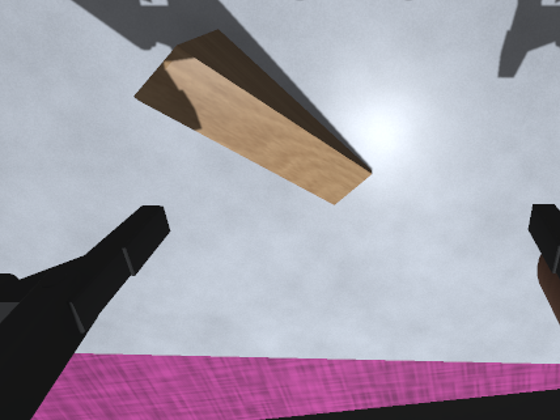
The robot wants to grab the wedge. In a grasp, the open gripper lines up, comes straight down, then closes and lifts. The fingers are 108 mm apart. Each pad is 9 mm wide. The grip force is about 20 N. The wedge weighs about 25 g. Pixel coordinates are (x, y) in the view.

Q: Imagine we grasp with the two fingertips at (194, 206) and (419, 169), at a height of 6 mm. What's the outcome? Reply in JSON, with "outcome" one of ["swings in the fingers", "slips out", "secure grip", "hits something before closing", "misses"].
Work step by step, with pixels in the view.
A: Way in: clear.
The fingers overlap it by 4 mm from their tips.
They meet a corner or a slope.
That's too steep for friction to hold.
Answer: {"outcome": "slips out"}
